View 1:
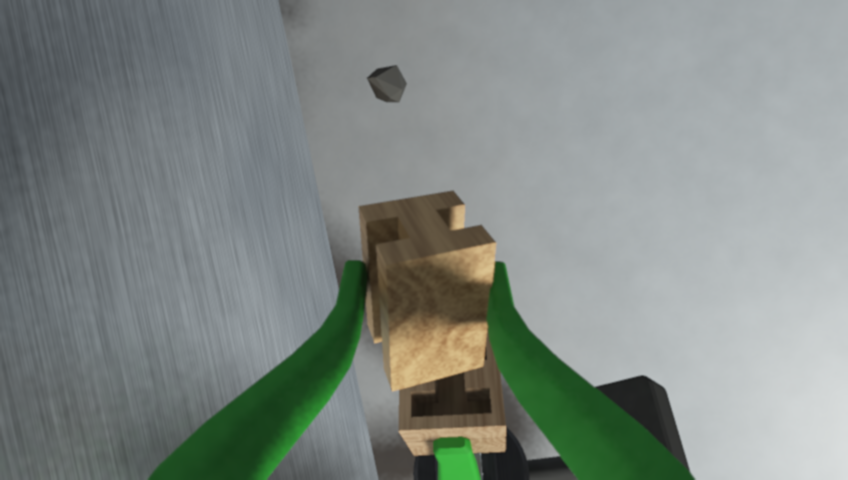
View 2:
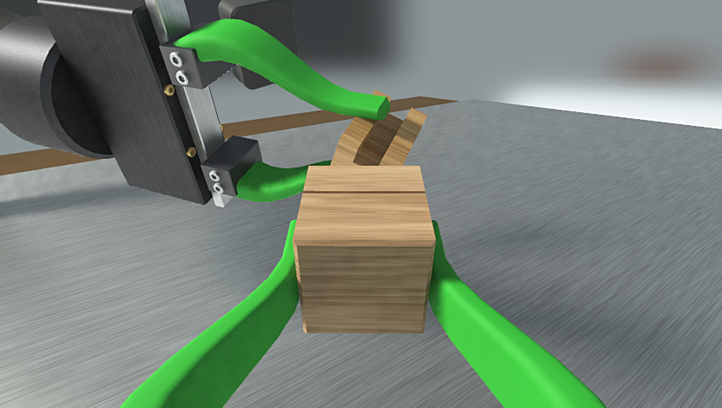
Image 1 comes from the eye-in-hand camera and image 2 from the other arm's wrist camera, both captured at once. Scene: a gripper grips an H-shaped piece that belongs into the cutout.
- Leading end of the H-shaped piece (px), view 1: (422, 344)
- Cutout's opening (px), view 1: (449, 375)
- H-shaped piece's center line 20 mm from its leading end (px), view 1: (423, 291)
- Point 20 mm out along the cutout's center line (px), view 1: (443, 352)
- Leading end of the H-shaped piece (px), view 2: (360, 176)
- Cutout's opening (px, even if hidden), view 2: (364, 210)
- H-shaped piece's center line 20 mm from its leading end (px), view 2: (376, 149)
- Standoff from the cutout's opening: 30.7 mm
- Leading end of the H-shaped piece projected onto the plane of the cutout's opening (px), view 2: (359, 223)
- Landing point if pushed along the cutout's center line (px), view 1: (434, 381)
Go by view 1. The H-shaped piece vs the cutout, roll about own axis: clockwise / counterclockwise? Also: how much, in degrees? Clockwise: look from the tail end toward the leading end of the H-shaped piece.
Counterclockwise, 20°
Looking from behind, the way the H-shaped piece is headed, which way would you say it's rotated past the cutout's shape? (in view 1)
Counterclockwise.
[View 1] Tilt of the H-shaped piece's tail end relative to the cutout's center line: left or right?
Right
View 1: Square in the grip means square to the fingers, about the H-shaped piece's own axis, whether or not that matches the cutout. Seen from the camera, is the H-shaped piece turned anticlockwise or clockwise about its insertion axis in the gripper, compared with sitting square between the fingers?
Anticlockwise
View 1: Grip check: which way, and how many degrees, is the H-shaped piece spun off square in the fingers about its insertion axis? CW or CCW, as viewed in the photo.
CCW 20°
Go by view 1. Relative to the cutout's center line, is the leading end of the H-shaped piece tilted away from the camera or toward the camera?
Toward
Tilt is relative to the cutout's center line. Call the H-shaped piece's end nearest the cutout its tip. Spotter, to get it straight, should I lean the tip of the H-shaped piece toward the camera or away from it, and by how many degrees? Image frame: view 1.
Away from the camera, 18°
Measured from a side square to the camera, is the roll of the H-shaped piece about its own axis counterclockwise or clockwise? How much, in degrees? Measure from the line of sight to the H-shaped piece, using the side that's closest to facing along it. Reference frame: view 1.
Counterclockwise, 19°
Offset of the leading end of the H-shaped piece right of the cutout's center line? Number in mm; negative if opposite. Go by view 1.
-5.4
